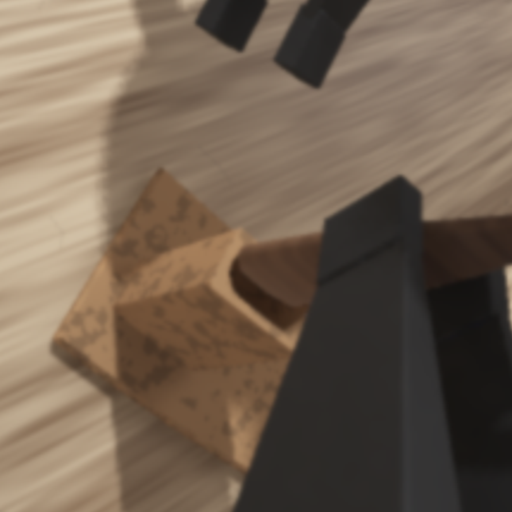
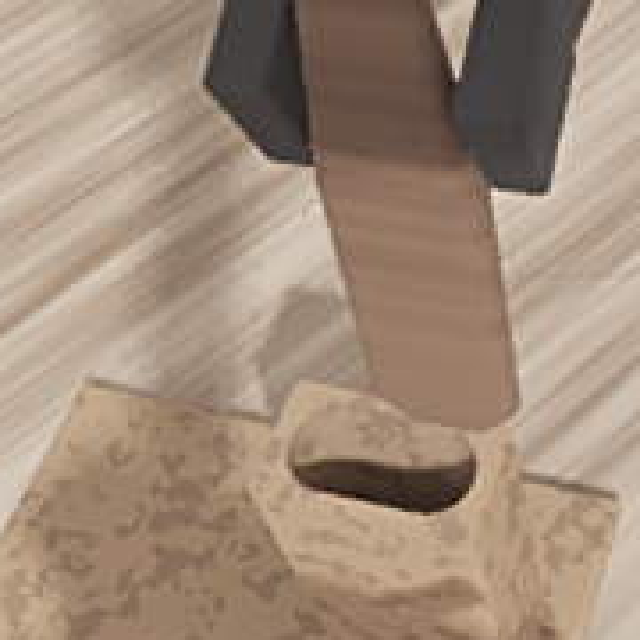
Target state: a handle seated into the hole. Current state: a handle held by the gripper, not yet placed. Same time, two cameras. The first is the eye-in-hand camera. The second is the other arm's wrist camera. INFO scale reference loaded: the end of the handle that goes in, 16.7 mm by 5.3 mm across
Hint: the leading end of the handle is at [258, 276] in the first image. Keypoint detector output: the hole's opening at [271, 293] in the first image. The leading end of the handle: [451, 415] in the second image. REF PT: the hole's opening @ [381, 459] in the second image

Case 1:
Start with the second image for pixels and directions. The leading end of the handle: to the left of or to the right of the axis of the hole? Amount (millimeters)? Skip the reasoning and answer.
right, 8.9 mm
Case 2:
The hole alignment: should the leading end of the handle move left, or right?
left
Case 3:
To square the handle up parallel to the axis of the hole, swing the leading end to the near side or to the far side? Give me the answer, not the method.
far side
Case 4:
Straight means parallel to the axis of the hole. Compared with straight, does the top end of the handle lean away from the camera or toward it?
away
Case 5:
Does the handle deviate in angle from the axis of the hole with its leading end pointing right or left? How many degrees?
left, 2 degrees
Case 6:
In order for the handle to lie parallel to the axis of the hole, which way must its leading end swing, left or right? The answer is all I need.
right
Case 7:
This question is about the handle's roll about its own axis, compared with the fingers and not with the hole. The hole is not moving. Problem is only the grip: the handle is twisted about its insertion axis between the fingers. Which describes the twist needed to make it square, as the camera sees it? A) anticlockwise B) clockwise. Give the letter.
A
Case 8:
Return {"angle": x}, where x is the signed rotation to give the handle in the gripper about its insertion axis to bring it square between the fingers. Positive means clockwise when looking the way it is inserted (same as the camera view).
{"angle": -3}
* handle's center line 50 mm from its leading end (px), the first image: [444, 250]
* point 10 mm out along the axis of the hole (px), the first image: [301, 286]
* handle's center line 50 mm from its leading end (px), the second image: [376, 63]
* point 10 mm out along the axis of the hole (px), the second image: [365, 415]
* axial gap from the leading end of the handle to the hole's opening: 7.9 mm
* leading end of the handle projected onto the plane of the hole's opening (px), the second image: [460, 450]
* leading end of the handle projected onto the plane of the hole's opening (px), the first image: [235, 282]
